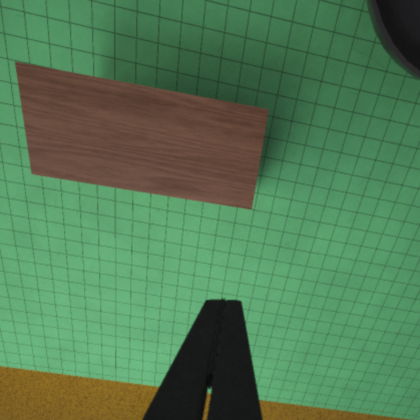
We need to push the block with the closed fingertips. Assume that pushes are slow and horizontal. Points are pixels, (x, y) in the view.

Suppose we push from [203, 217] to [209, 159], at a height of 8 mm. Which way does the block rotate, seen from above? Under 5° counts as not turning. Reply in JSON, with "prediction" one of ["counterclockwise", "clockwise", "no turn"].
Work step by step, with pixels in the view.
In the view, it goes mostly up.
The center of mass is at [165, 144]. Projected to the push's height, it's at [177, 144].
The push's line passes right of the center of mass.
Pushing up, right of the center of mass, turns it counterclockwise.
Answer: {"prediction": "counterclockwise"}
